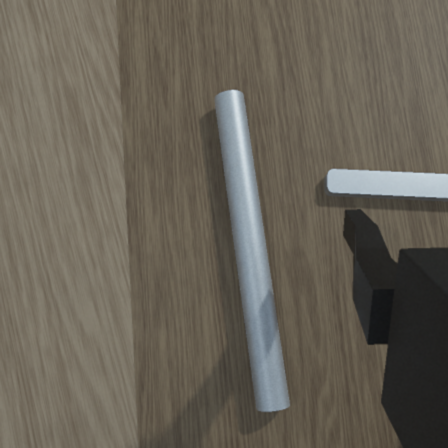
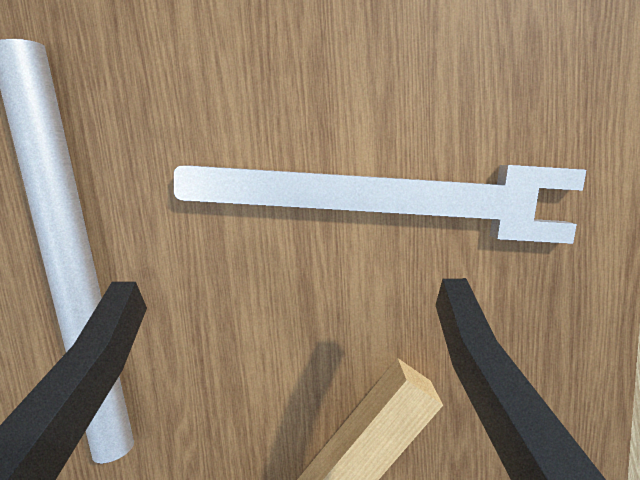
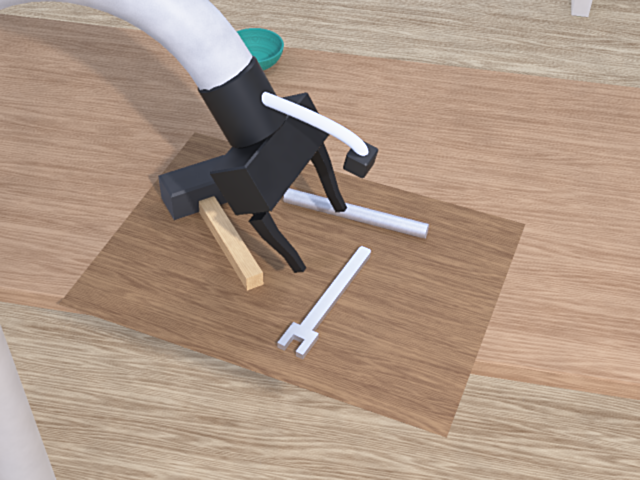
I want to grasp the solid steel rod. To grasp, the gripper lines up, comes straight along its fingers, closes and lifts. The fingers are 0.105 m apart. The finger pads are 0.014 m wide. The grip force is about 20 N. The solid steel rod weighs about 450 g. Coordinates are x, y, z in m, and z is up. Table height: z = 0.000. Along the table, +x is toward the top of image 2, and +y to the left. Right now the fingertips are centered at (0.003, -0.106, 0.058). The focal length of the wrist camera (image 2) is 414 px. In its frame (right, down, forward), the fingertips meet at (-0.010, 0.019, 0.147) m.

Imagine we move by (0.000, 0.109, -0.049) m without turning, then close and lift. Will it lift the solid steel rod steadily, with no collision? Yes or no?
Yes
